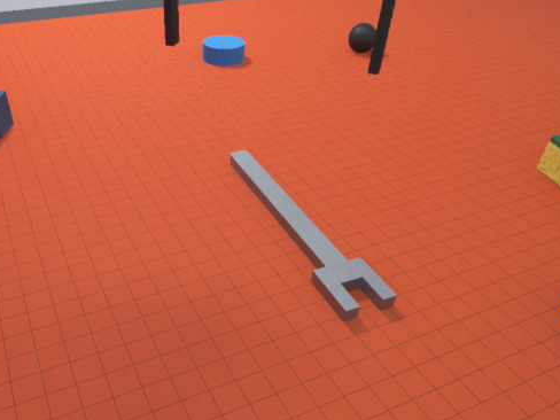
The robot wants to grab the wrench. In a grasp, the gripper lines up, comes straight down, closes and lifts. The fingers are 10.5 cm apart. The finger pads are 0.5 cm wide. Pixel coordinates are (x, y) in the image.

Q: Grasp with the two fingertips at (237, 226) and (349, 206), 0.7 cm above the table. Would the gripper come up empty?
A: No.
